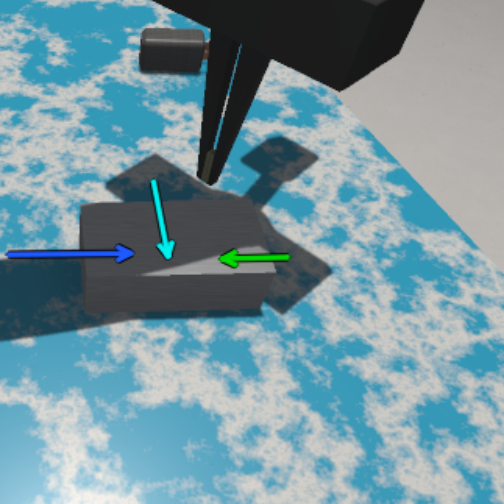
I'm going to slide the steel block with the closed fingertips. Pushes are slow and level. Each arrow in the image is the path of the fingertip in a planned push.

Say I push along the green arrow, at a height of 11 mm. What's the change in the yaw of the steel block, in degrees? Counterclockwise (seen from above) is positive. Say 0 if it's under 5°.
0
